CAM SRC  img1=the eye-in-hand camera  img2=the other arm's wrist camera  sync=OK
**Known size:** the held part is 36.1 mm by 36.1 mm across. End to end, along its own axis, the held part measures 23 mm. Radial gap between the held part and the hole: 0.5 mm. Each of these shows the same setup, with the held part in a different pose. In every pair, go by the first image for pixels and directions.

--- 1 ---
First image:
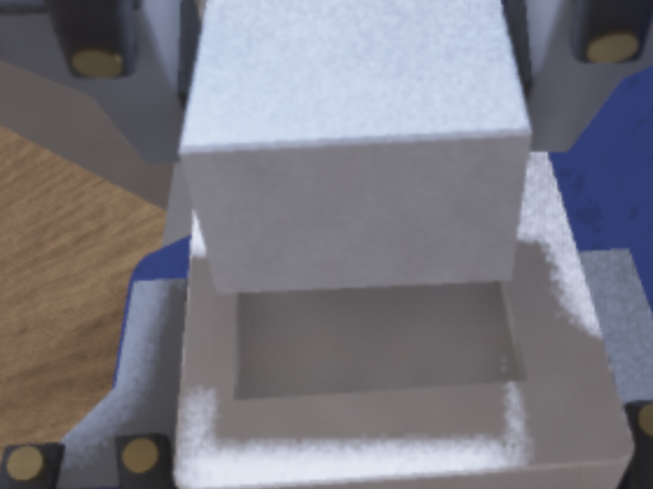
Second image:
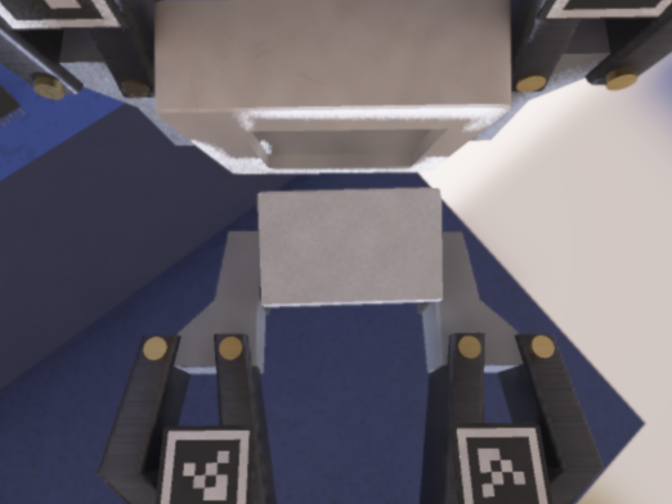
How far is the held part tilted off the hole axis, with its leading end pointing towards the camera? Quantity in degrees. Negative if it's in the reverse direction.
2
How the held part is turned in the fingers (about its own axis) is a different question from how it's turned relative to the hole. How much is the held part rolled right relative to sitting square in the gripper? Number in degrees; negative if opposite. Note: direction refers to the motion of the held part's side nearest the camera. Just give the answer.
0
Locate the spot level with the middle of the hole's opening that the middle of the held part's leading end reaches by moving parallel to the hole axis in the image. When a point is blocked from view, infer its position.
(362, 236)
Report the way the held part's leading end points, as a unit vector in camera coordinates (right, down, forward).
[0.06, 0.62, 0.78]

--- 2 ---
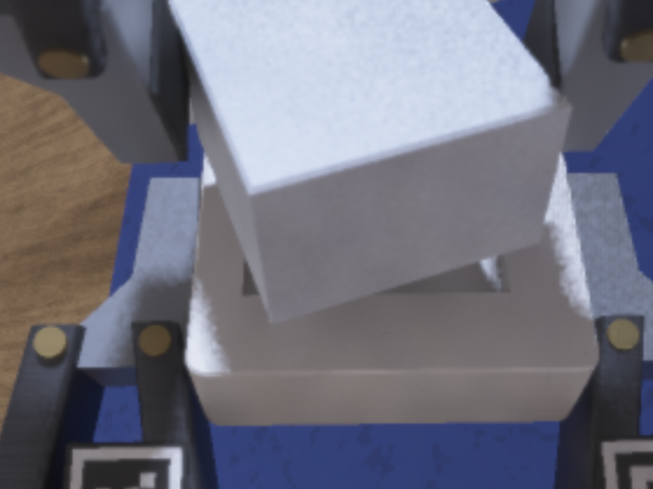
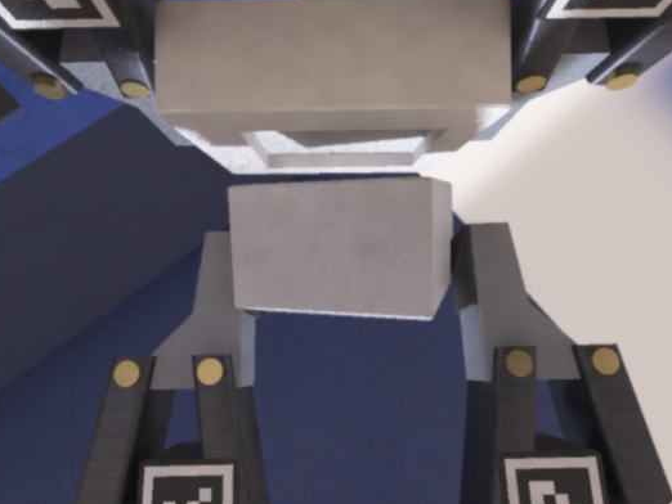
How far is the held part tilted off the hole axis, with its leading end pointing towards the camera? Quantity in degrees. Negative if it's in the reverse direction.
6
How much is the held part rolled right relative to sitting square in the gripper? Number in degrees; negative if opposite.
19
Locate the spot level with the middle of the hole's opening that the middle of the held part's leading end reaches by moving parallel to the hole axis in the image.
(358, 224)
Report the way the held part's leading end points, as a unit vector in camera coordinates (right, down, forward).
[0.03, 0.57, 0.82]

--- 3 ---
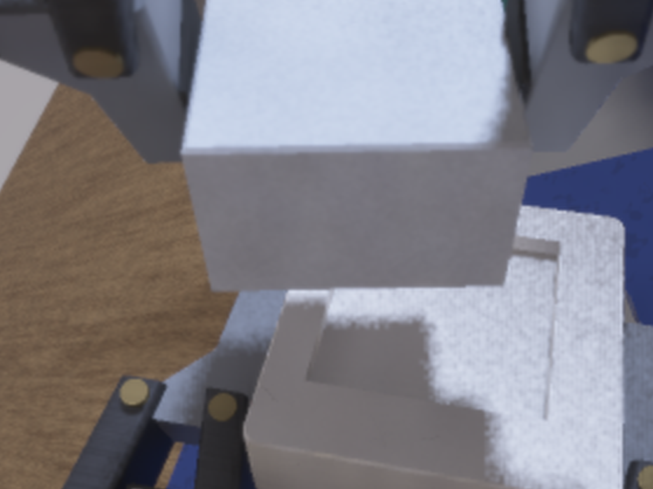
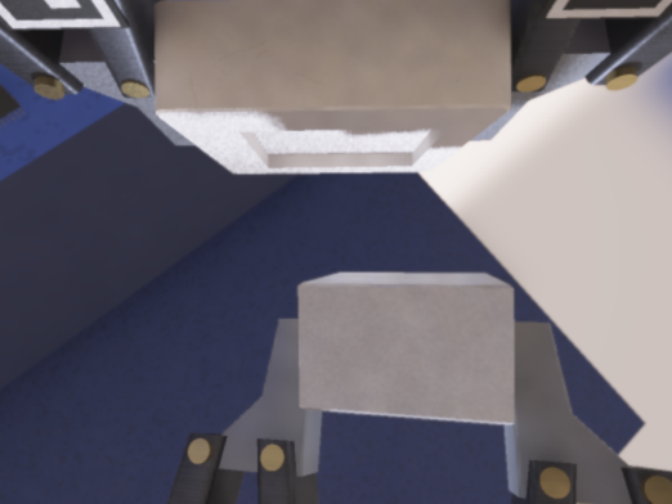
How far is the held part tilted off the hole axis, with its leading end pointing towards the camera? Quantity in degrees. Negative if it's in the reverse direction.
0
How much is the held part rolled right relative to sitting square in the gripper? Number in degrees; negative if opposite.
0
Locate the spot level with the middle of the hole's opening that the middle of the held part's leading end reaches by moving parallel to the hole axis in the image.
(356, 314)
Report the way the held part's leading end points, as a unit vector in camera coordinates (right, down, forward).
[0.01, 0.60, 0.80]

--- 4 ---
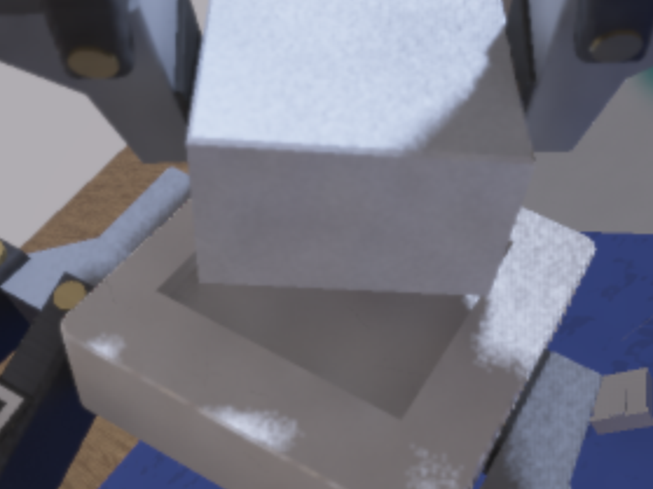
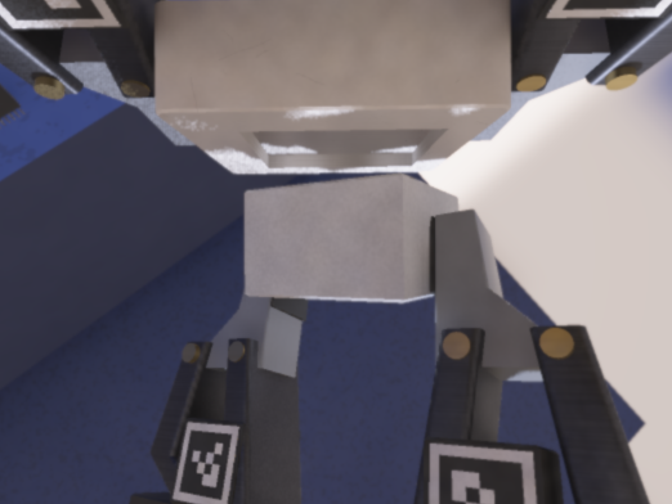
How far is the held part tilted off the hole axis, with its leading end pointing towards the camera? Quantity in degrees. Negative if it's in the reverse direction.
-1
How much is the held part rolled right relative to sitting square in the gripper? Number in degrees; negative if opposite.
0
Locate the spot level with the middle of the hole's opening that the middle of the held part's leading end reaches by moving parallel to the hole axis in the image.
(338, 233)
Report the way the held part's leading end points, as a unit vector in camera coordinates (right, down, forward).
[-0.09, 0.59, 0.81]

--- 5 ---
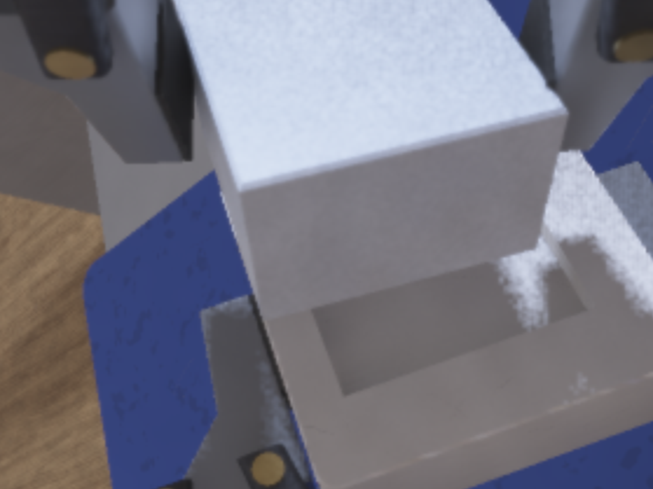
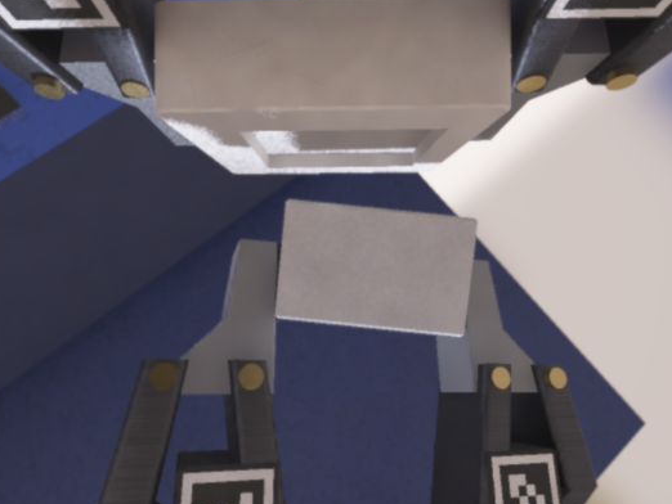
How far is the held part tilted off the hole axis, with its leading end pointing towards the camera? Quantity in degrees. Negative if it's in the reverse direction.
4
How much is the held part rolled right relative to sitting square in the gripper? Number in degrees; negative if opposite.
17
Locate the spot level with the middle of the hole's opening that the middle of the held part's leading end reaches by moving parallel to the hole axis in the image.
(368, 245)
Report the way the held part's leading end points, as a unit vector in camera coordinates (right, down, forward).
[0.03, 0.57, 0.82]

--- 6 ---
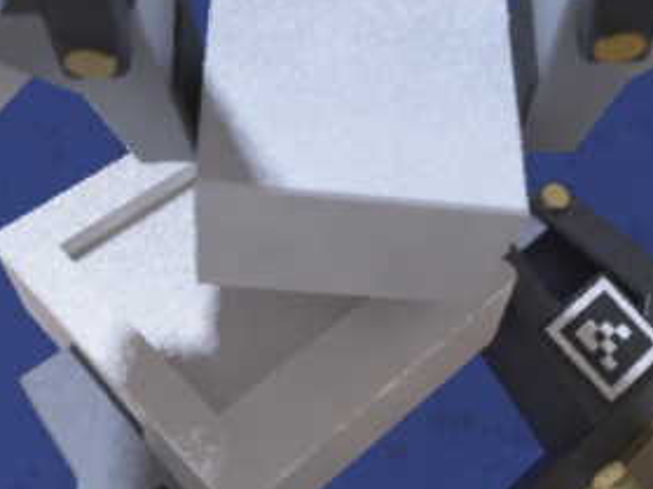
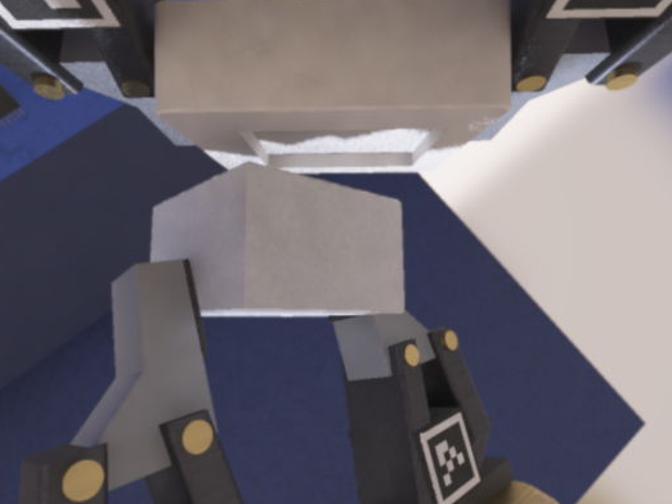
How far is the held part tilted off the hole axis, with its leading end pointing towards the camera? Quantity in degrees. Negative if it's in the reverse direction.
-7
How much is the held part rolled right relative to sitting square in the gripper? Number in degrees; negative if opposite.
-1
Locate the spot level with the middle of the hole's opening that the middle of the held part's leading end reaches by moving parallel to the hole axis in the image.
(334, 231)
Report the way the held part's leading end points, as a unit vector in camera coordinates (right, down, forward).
[-0.16, 0.40, 0.90]
